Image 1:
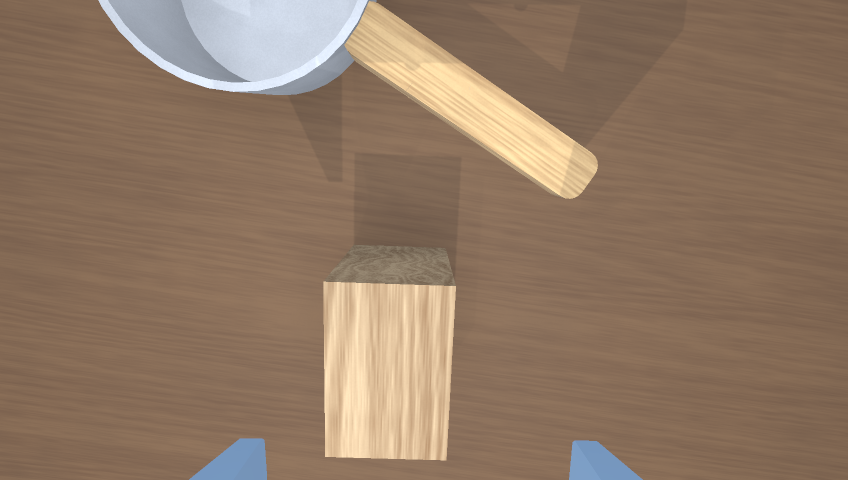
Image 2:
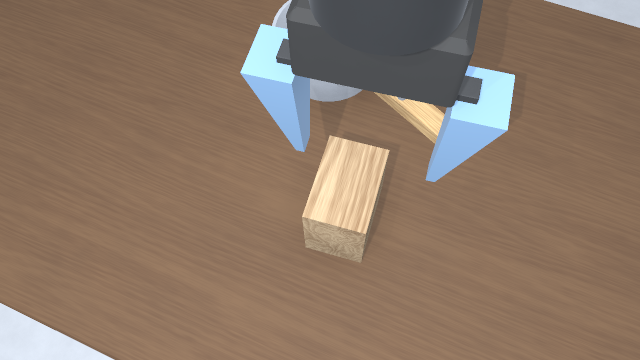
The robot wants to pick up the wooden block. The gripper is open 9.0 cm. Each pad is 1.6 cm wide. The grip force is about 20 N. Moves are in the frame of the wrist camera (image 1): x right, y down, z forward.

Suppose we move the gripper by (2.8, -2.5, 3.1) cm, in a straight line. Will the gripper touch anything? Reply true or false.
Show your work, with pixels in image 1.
Path of the gripper's tip: (418, 459) to (494, 346)
Height above the table: 11.9 cm to 8.4 cm
Nothing is in the way.
Answer: false

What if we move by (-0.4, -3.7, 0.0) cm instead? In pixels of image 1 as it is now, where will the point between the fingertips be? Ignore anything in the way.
(404, 335)

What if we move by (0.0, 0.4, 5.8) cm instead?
(420, 397)

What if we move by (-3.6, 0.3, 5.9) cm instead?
(337, 393)

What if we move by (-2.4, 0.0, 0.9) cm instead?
(342, 443)
